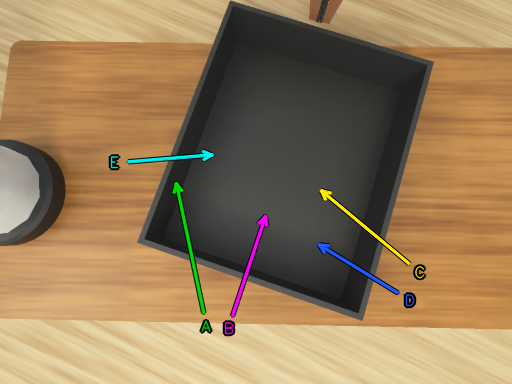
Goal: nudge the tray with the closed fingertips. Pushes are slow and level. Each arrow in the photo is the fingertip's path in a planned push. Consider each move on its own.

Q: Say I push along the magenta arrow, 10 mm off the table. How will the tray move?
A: It slides along with almost no turn.

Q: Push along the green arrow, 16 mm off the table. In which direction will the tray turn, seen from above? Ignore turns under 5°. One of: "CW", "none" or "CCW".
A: CW

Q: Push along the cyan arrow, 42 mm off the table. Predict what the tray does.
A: It slides along with almost no turn.

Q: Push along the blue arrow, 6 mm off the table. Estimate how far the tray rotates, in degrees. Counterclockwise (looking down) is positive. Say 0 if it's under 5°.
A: -10
